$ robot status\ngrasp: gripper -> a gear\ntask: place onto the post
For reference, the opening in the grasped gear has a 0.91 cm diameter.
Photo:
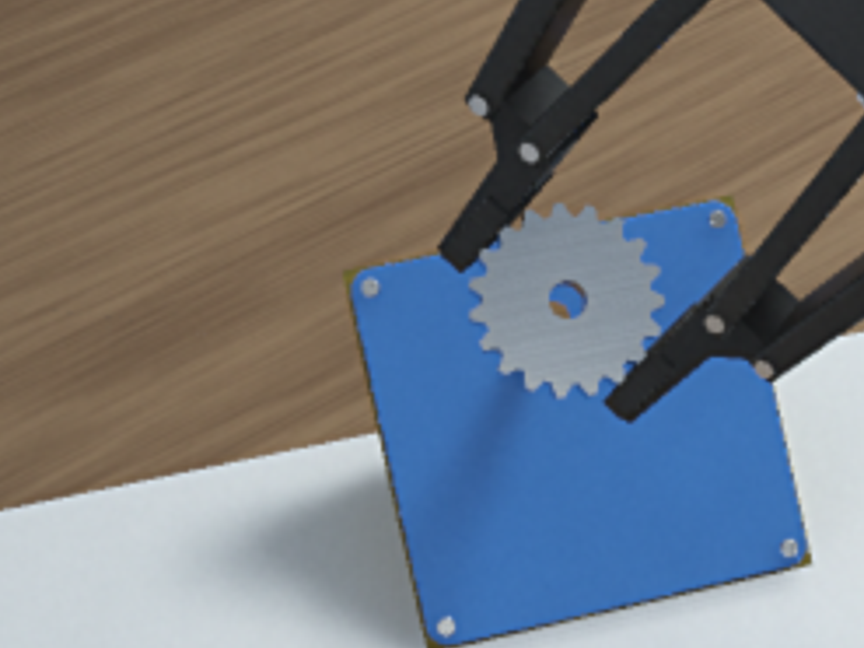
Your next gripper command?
It's lined up and straight, so slide it straight on.
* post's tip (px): (553, 317)
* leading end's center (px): (564, 304)
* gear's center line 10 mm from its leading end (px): (567, 300)
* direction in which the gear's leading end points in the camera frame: [-0.21, 0.01, 0.98]
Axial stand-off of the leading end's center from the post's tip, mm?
Can't tell exactly when looking along the axis: probably 24 to 82 mm. A side view would settle it.
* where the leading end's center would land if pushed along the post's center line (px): (553, 317)
